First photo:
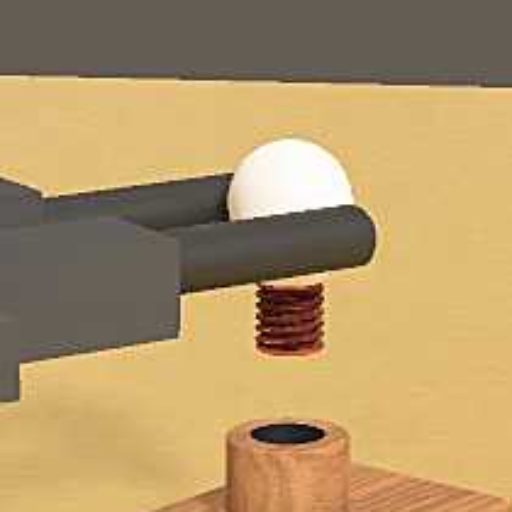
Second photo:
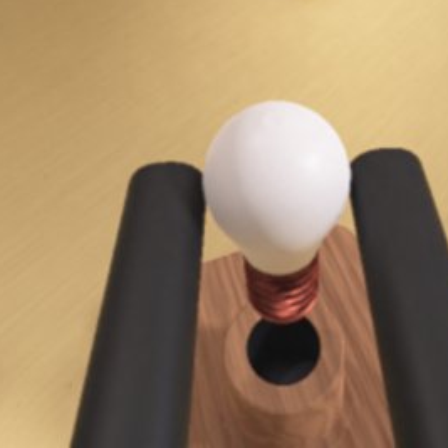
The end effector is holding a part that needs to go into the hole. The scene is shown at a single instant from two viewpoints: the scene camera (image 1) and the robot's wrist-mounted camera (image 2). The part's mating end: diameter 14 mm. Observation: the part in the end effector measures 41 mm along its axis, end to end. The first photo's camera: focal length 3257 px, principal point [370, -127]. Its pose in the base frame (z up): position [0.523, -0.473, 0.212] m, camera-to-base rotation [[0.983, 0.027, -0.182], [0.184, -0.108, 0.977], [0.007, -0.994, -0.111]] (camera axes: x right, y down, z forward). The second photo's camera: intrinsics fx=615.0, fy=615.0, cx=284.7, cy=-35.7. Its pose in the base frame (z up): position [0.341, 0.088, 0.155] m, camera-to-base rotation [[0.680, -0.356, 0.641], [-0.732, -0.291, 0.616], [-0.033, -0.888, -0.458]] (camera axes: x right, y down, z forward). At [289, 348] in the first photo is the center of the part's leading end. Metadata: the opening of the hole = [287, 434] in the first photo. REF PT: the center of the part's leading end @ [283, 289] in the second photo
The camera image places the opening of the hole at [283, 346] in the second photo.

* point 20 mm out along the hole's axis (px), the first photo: [288, 335]
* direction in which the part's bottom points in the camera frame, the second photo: [0.04, 0.89, 0.46]
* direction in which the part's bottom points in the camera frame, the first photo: [-0.01, 0.99, 0.11]
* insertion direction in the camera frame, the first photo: [-0.01, 0.99, 0.11]
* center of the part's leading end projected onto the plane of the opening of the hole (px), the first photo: [289, 434]
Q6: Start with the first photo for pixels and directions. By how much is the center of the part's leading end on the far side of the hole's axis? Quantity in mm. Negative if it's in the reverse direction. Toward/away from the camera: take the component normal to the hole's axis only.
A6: -0.4
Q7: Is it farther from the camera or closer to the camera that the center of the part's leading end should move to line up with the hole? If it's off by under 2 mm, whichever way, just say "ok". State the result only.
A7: ok
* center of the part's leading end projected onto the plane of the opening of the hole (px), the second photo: [286, 345]
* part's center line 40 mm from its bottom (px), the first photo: [290, 148]
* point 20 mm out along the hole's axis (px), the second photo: [279, 281]
